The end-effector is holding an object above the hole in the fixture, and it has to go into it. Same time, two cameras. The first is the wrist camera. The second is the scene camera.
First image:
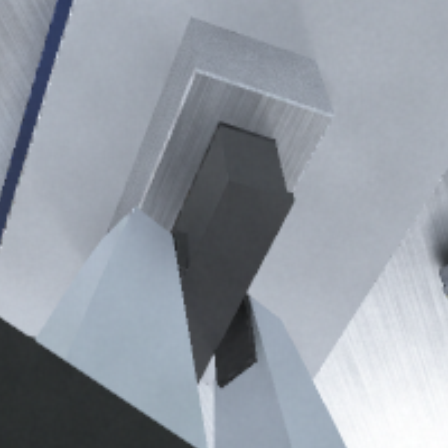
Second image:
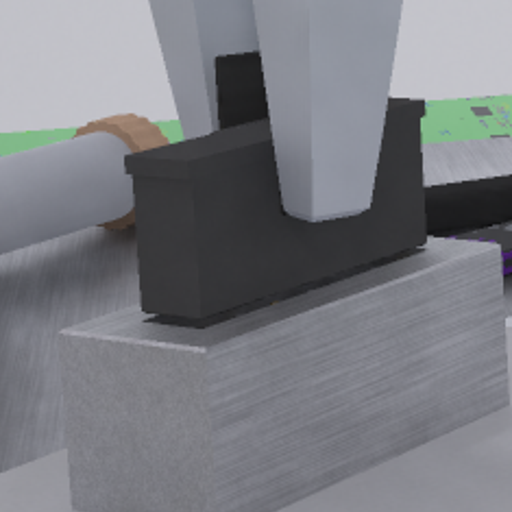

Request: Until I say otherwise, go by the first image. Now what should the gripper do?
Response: It's lined up and straight, so slide it straight in.
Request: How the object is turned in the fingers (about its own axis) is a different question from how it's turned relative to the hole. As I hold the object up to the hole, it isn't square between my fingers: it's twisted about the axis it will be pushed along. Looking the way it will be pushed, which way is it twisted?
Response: Counterclockwise
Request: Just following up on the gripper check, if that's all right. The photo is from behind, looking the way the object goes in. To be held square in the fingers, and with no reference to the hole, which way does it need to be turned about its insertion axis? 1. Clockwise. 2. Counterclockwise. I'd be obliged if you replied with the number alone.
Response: 1
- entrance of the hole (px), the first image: (197, 240)
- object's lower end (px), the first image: (197, 243)
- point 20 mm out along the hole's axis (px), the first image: (202, 320)
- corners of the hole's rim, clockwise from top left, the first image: (219, 121), (277, 140), (178, 340), (128, 326)
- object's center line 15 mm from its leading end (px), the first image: (201, 301)
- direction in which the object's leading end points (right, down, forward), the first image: [0.04, -0.61, 0.79]
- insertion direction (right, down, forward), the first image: [0.04, -0.62, 0.78]
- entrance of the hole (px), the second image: (291, 283)
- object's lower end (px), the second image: (291, 277)
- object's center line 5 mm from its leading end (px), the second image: (288, 234)
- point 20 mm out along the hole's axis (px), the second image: (280, 108)
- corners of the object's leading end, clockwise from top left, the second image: (141, 313), (370, 239), (427, 244), (201, 321)
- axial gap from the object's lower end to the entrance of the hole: 0.7 mm
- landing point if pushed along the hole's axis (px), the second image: (291, 283)
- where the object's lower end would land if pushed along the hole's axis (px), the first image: (197, 240)
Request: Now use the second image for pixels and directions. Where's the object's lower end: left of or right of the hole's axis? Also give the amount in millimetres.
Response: 0.0 mm
